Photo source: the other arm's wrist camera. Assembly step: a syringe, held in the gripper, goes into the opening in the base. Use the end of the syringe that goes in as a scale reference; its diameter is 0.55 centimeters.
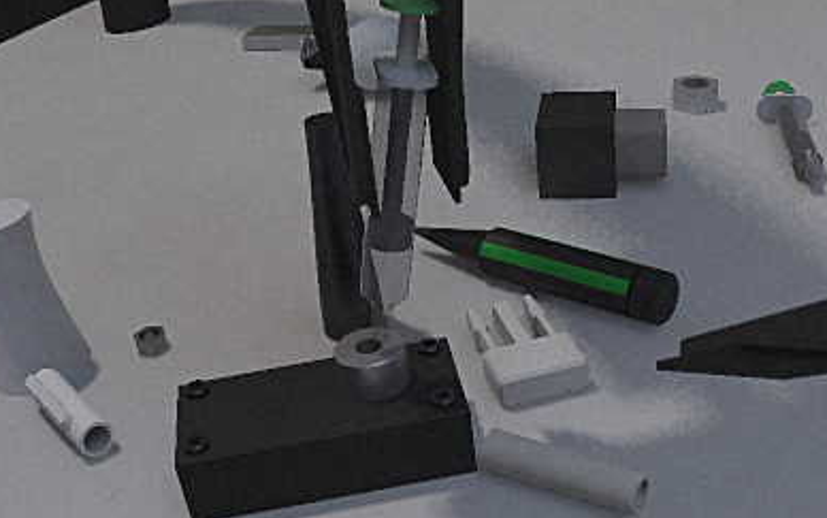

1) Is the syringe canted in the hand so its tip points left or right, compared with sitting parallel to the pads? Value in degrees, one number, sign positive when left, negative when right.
11.8

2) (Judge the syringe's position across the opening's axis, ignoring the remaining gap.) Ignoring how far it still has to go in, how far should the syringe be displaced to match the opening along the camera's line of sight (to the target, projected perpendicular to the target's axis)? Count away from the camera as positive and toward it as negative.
+4 mm

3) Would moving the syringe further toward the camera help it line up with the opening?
No

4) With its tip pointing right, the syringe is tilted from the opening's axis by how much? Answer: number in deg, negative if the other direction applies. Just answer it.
-11.8

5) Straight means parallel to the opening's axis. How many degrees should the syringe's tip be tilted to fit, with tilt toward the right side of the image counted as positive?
11.8°

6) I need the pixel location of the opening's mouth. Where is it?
(368, 346)

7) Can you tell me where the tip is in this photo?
(380, 338)

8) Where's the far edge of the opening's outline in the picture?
(367, 338)

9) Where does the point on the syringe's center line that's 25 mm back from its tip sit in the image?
(388, 244)

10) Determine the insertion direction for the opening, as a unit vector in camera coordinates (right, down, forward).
[0.05, 0.81, 0.58]

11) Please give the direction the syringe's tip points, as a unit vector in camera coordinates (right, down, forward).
[-0.14, 0.84, 0.52]

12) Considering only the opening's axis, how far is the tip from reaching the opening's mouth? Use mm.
4 mm

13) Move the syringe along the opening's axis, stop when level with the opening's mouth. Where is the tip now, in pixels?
(382, 351)

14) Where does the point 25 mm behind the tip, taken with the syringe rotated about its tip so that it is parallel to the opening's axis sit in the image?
(366, 247)
